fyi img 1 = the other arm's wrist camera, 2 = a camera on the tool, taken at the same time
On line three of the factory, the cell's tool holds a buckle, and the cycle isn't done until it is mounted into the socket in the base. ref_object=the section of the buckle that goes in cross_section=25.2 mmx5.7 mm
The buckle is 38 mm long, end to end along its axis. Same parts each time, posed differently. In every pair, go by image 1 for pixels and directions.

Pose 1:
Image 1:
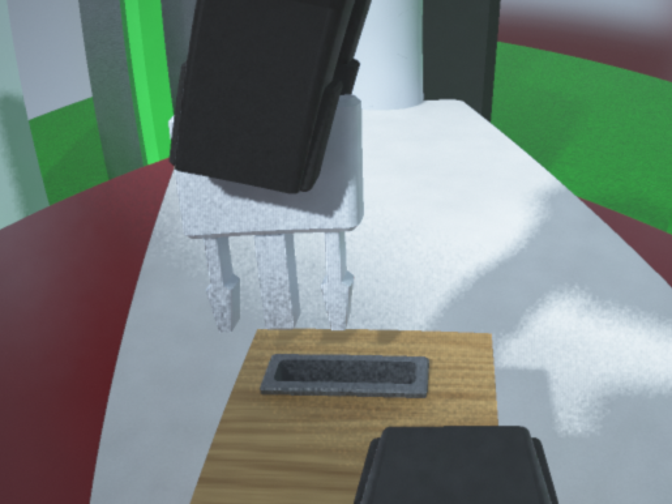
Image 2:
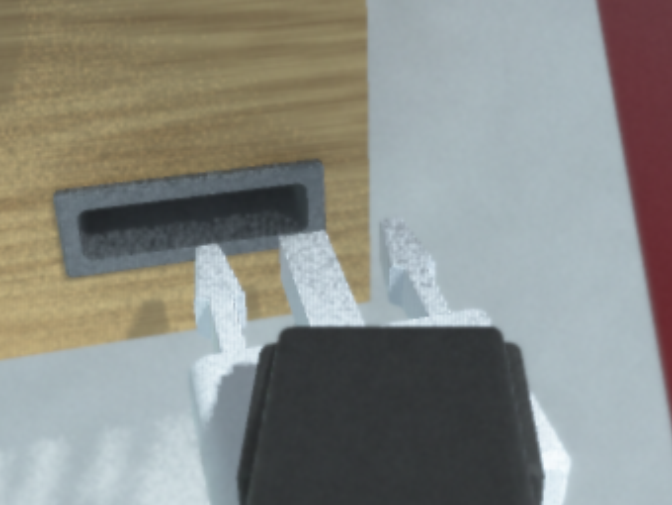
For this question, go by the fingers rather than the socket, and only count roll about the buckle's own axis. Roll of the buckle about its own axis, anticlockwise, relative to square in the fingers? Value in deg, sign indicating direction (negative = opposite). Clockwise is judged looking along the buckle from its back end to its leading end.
0
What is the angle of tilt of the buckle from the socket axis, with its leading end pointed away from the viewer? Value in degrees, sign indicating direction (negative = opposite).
-6
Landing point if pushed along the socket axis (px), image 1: (290, 370)

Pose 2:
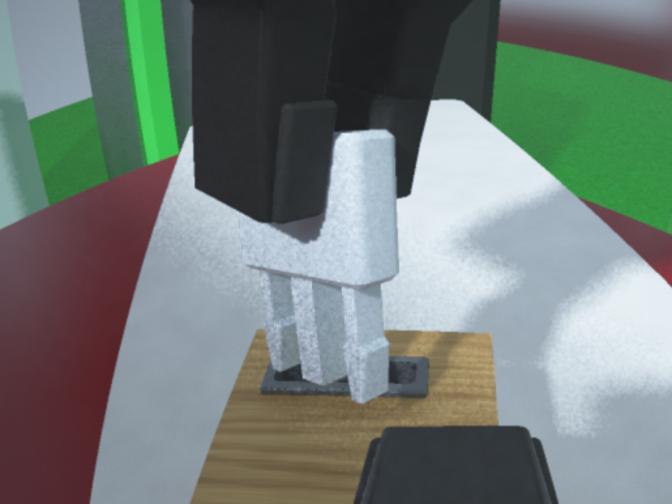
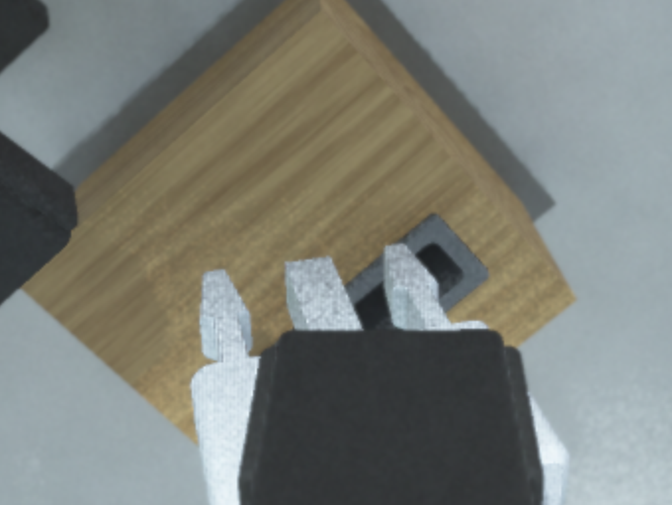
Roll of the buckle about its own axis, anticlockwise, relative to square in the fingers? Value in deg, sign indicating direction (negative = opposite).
0
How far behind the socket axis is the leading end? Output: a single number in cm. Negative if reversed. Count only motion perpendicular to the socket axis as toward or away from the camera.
-1.15
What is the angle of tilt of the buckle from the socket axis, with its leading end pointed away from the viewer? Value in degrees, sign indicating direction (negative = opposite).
-14
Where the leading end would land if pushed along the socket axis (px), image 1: (330, 414)

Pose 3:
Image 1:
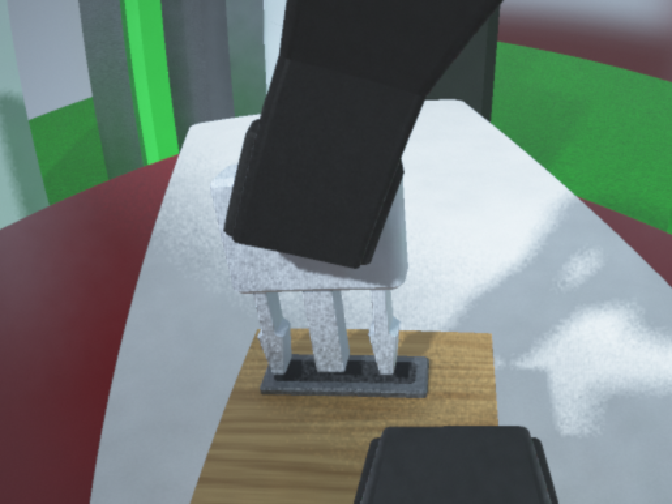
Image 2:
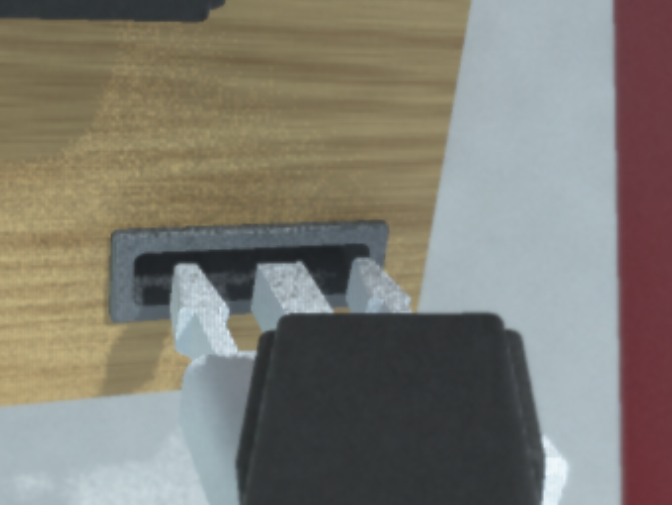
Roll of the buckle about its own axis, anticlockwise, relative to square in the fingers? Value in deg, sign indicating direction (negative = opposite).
-11
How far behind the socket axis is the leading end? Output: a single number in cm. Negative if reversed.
0.13
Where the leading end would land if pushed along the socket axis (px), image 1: (334, 368)

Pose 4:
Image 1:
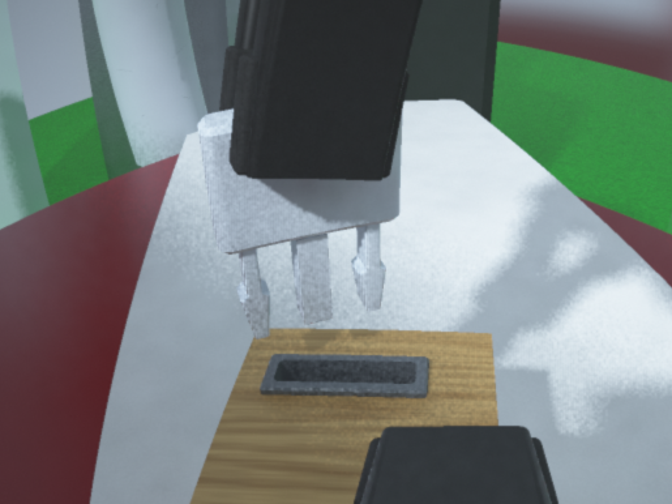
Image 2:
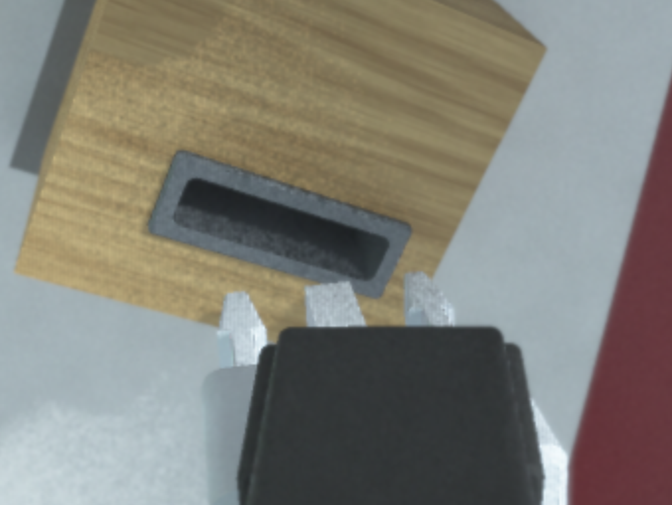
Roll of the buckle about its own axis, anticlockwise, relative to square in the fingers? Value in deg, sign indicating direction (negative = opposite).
0
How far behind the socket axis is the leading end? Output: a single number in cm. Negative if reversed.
0.33
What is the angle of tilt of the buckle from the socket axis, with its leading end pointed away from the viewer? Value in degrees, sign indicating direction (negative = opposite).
4
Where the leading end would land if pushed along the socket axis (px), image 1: (320, 362)

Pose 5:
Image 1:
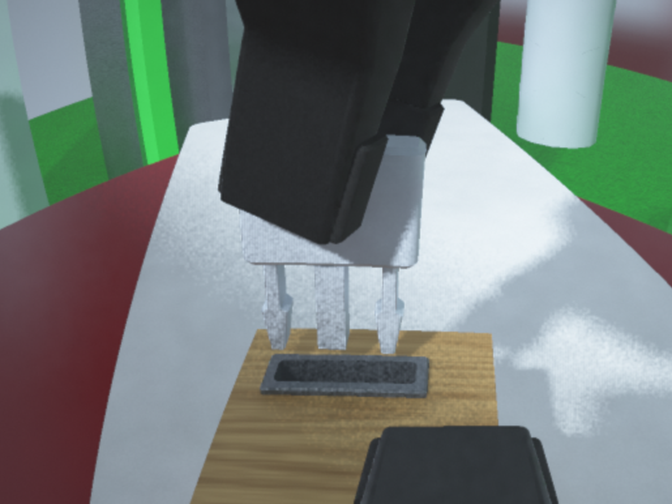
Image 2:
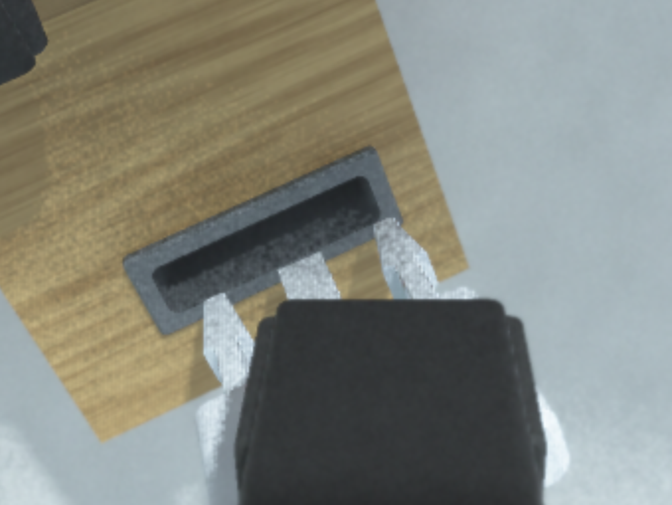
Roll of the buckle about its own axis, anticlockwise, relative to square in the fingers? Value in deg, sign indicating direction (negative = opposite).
19
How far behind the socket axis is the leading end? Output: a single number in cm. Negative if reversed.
0.43
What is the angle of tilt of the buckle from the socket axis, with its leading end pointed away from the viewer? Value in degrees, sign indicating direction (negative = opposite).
-1
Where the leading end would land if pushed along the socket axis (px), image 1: (335, 358)

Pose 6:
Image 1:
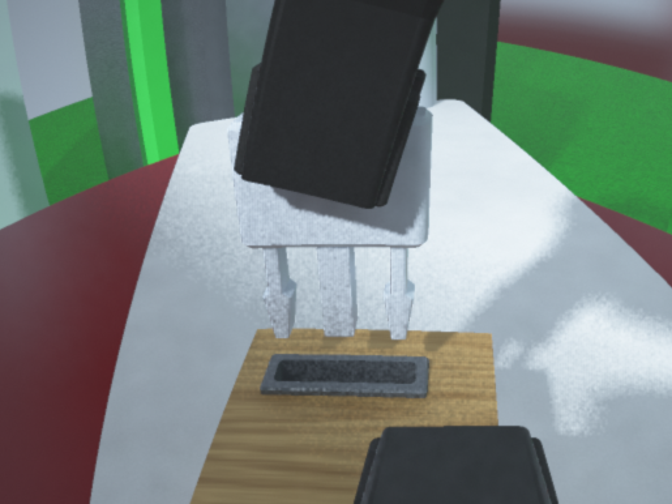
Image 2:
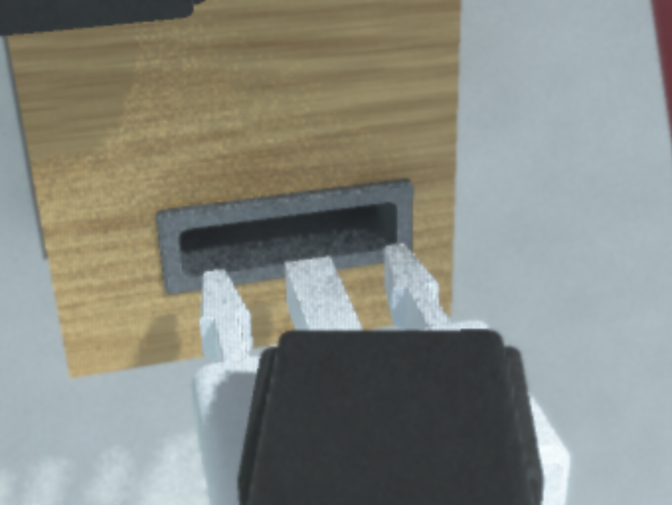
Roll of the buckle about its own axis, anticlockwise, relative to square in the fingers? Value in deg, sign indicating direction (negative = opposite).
0
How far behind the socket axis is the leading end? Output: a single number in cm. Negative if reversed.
0.00
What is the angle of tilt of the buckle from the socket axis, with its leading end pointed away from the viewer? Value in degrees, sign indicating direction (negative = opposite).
0
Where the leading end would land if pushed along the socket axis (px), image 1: (345, 371)
